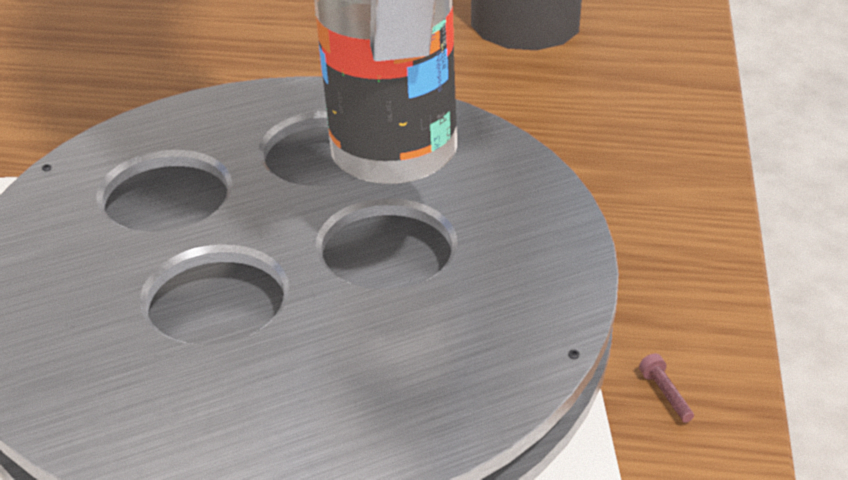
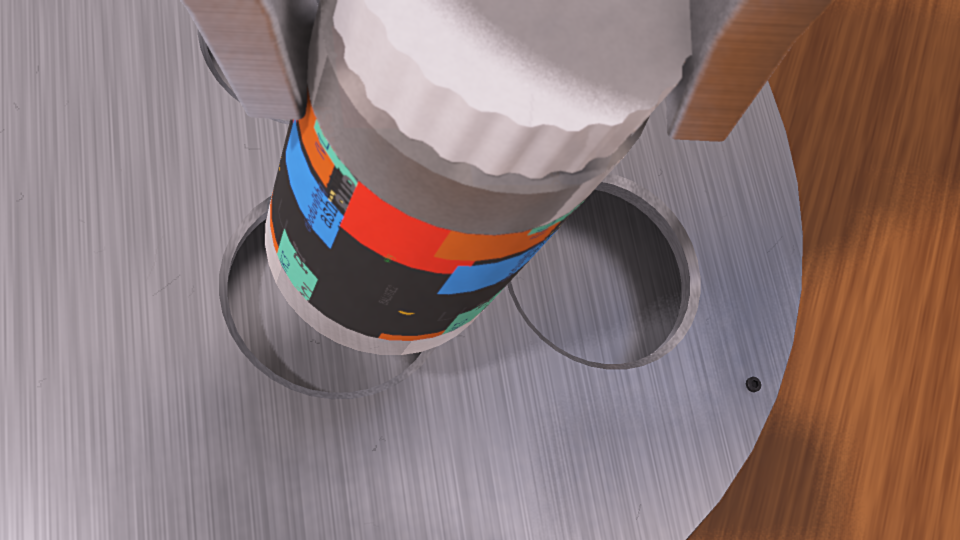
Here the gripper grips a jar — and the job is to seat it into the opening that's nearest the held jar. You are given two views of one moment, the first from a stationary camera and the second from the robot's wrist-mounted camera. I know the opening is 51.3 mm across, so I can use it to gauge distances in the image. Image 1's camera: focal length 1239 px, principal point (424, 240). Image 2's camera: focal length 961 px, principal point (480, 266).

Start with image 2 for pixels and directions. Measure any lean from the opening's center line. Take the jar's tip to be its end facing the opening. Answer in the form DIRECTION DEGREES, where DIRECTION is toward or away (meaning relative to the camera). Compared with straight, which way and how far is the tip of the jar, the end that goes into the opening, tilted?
toward 2.4
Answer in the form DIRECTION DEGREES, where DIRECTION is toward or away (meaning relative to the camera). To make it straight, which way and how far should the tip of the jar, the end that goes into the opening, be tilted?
away 2.4
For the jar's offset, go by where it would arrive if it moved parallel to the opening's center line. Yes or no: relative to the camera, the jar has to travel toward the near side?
No
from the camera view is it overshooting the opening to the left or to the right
to the right
